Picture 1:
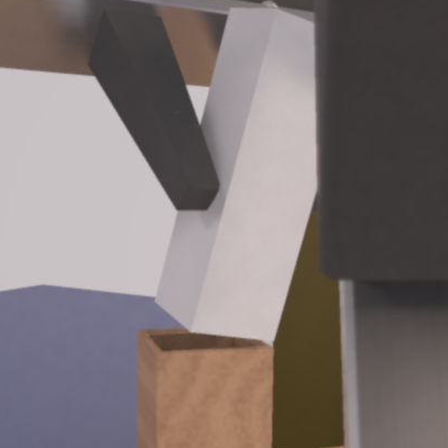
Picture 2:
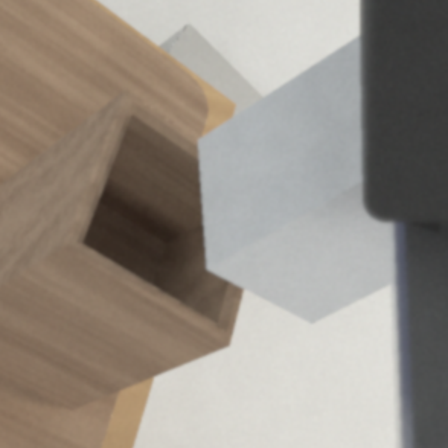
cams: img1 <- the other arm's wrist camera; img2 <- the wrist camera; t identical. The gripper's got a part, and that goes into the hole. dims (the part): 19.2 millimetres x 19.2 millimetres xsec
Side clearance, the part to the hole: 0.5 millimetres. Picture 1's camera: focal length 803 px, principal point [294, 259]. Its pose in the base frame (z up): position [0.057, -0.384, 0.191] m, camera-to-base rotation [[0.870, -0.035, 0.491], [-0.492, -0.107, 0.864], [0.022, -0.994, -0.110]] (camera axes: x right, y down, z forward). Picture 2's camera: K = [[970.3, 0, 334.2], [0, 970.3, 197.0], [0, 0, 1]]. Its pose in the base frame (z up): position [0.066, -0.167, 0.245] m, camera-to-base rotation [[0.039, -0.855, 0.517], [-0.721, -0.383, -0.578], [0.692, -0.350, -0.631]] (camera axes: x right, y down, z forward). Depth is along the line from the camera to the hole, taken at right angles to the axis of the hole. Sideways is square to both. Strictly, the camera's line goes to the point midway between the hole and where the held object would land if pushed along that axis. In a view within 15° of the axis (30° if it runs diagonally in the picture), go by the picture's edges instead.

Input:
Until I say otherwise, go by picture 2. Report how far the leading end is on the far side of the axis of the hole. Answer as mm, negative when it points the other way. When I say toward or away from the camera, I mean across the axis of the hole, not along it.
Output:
5.1
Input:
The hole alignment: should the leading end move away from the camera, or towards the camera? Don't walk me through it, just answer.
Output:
towards
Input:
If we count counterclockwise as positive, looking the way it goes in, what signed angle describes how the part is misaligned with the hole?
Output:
12.0°
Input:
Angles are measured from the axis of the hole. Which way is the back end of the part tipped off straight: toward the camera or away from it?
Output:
The back end is tipped away from the camera.
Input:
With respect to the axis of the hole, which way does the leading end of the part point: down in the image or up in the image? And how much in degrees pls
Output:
1.9° down
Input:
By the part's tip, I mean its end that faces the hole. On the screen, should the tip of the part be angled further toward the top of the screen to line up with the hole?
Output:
Yes
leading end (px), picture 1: [213, 320]
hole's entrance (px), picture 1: [202, 337]
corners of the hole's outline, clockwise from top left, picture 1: [148, 330], [234, 326], [260, 344], [165, 350]
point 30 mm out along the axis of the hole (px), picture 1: [203, 200]
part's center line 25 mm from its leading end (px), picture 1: [244, 206]
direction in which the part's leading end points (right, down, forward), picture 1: [-0.27, 0.95, 0.14]
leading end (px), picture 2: [255, 232]
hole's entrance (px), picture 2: [179, 215]
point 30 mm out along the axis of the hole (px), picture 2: [347, 118]
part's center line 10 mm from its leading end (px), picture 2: [317, 196]
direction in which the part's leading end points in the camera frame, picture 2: [-0.79, 0.45, 0.42]
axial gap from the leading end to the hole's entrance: 5.2 mm
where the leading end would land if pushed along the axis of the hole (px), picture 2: [229, 246]
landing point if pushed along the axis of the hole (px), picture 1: [212, 345]
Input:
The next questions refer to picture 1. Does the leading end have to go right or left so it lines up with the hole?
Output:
left
